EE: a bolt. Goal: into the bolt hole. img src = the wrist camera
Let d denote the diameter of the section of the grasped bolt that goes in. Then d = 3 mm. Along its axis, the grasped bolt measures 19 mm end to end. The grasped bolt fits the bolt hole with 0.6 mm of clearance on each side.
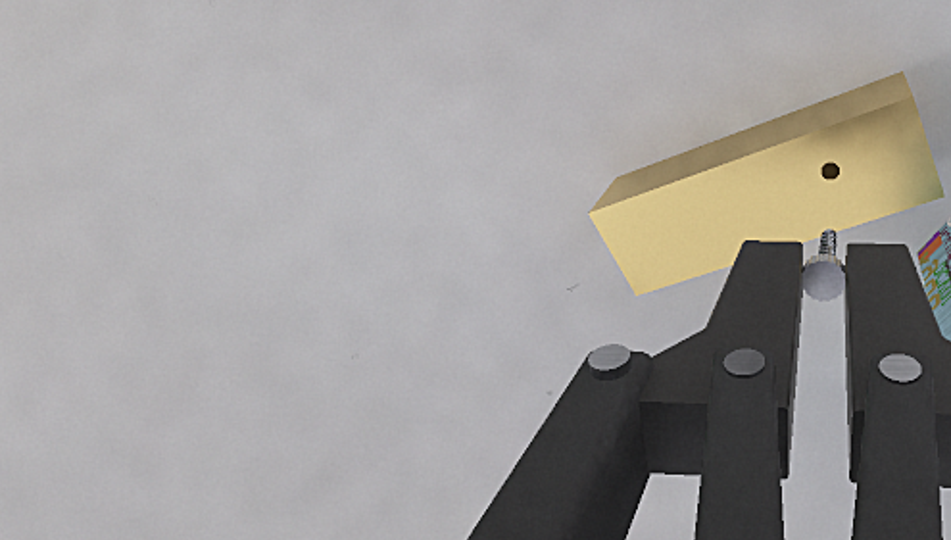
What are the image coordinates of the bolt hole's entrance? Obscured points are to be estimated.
[830, 171]

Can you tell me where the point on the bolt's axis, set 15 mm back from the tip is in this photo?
[824, 270]

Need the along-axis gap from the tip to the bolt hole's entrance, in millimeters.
26 mm

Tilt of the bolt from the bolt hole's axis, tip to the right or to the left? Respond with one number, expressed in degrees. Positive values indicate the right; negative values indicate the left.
3

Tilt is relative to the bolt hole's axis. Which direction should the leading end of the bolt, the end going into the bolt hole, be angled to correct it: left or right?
left

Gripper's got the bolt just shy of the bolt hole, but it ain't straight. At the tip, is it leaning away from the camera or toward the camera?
Away

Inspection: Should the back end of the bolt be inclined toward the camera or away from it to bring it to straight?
The back end should be inclined 6° away from the camera.

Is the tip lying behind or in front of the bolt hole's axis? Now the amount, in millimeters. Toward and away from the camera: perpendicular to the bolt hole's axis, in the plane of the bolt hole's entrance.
behind, 2 mm

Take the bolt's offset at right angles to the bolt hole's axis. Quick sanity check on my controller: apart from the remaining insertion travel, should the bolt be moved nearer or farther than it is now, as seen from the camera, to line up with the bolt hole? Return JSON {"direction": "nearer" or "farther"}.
{"direction": "nearer"}

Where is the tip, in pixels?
[829, 236]

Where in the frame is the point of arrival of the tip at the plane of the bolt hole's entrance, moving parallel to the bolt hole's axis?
[829, 181]

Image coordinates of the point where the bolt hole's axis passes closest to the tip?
[829, 224]

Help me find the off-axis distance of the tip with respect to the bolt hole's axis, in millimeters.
2 mm
